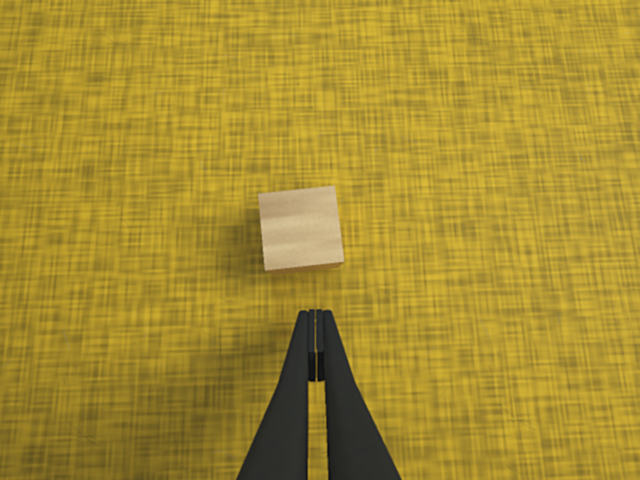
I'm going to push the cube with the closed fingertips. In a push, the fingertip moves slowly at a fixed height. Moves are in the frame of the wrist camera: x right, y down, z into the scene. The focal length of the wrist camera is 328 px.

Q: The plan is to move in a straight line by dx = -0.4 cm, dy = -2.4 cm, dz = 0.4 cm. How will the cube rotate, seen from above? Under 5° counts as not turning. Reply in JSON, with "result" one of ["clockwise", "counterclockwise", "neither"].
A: {"result": "neither"}

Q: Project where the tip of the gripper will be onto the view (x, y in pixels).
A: (306, 260)

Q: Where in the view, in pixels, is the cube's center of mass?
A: (302, 234)

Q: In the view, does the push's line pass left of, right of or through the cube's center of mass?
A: Through it
